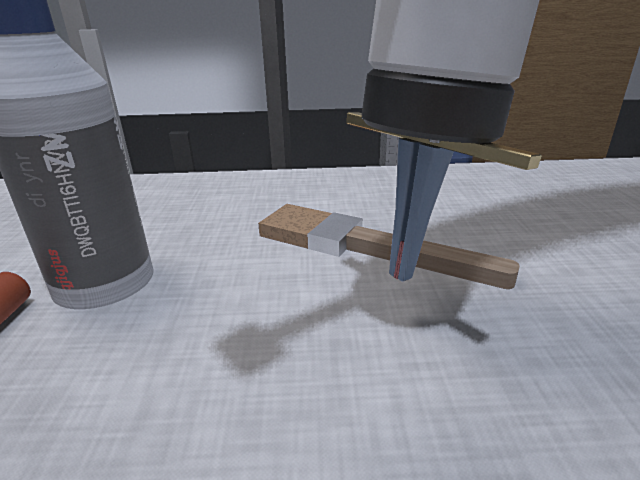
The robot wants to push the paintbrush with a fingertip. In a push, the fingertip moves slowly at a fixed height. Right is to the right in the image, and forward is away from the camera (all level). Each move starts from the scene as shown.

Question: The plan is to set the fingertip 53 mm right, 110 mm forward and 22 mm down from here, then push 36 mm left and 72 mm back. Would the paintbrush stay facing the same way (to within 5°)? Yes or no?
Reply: No

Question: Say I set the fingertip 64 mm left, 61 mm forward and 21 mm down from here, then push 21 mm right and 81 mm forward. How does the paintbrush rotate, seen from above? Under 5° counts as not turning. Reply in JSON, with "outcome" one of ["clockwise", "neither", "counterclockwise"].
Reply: {"outcome": "clockwise"}

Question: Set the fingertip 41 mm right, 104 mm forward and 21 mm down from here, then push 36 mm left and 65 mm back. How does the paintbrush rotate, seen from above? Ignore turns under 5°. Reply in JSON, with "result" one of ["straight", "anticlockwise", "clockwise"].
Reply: {"result": "clockwise"}

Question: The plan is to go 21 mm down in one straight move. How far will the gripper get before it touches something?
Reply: All the way

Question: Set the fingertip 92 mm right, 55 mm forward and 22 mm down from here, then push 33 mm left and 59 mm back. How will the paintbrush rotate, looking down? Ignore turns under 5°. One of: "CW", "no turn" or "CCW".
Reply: CW

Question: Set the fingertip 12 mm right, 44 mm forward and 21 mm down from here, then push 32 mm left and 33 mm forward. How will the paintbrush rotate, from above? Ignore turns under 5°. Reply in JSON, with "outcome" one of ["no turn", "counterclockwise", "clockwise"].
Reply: {"outcome": "no turn"}

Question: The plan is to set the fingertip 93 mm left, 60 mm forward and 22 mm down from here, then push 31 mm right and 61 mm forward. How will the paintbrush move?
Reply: It slides, and turns clockwise by about 20° (seen from above).

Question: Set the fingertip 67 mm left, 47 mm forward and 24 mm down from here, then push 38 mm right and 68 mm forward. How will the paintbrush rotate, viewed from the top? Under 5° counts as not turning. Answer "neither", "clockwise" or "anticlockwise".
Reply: clockwise
